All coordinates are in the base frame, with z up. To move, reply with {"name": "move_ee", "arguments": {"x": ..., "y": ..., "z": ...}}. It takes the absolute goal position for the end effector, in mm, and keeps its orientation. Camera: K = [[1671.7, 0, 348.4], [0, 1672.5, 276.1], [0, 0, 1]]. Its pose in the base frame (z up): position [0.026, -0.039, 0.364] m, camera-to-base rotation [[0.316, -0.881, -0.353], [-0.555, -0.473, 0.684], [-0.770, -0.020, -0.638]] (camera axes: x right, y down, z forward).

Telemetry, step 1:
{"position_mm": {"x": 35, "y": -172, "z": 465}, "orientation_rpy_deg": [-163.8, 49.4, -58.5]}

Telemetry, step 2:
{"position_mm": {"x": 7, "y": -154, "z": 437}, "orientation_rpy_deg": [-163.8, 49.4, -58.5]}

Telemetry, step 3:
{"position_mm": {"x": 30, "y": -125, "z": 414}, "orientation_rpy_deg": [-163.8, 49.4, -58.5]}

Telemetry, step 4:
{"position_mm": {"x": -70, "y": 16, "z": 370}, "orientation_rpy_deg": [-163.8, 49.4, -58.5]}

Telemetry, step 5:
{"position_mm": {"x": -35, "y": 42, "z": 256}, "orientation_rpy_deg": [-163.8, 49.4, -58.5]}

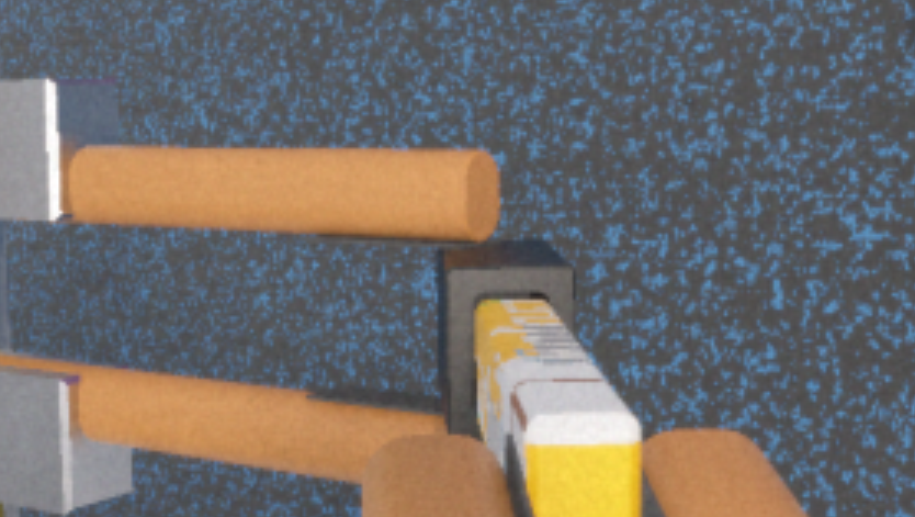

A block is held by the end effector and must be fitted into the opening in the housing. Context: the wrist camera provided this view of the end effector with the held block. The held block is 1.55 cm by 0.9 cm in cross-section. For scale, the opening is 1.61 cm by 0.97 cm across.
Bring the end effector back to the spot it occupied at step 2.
{"name": "move_ee", "arguments": {"x": 7, "y": -154, "z": 437}}

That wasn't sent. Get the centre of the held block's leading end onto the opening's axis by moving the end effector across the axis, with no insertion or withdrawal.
{"name": "move_ee", "arguments": {"x": -35, "y": 42, "z": 256}}
